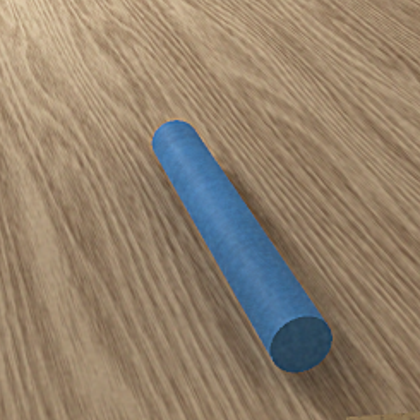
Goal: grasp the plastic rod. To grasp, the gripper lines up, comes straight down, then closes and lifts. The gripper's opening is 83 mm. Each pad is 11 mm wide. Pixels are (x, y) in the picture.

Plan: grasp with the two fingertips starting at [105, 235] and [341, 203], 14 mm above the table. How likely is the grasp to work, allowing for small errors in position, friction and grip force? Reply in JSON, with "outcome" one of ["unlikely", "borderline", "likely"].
{"outcome": "borderline"}
